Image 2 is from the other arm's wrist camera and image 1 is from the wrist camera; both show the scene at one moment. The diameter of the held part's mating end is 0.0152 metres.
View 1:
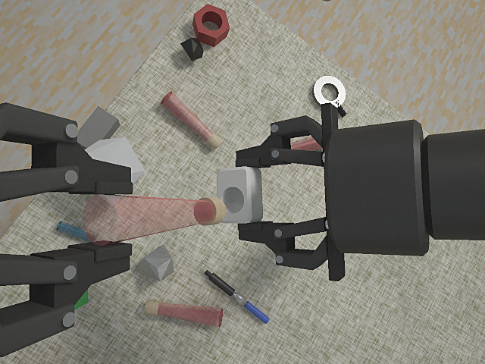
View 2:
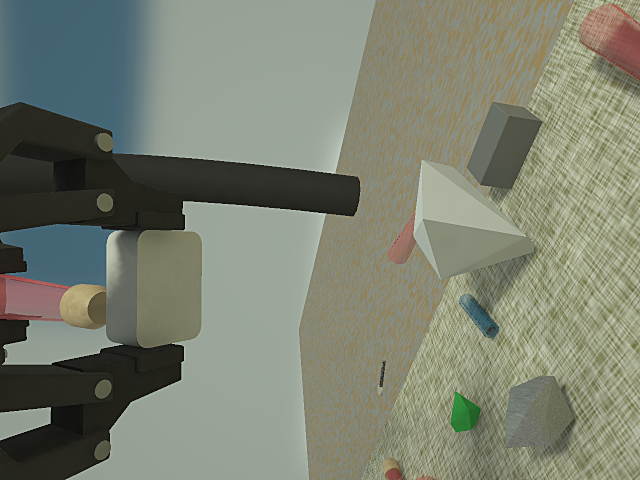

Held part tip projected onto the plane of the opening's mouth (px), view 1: (234, 209)

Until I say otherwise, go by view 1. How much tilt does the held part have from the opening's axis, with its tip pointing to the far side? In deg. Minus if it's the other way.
0
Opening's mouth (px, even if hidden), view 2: (137, 294)
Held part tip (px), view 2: (102, 308)
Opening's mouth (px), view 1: (232, 200)

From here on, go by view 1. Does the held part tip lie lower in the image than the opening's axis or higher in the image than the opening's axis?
Lower

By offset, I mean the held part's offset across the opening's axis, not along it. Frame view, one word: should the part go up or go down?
up
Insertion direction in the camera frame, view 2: [0.84, 0.00, -0.55]
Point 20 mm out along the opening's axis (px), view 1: (213, 200)
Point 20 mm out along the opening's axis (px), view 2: (100, 291)
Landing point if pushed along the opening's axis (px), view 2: (134, 311)

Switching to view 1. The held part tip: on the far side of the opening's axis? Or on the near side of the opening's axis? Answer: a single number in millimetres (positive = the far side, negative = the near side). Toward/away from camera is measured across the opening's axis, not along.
-1

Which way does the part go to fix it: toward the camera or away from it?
Away from the camera, 1 mm.
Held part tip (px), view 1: (218, 210)
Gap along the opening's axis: 17 mm

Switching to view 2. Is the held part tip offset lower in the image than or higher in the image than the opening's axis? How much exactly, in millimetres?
6 mm lower

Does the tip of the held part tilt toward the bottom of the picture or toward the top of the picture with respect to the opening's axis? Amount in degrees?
0°
